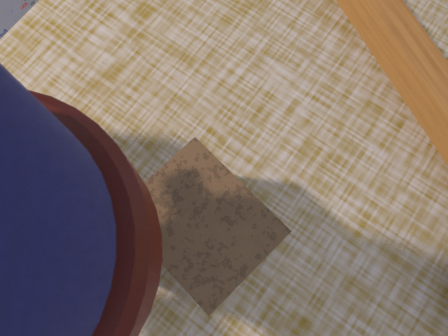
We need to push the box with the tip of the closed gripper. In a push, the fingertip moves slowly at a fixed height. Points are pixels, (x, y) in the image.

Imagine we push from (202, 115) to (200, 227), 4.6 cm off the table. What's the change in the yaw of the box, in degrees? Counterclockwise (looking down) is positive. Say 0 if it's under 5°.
18
